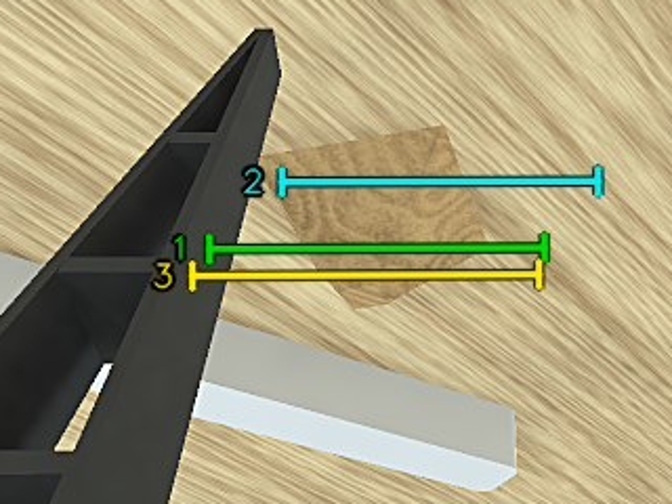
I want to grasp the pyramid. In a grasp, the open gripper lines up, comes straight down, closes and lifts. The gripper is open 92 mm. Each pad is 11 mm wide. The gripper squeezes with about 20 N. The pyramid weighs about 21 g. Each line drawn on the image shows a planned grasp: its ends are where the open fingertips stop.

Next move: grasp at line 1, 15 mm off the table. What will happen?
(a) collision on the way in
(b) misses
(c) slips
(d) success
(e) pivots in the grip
c
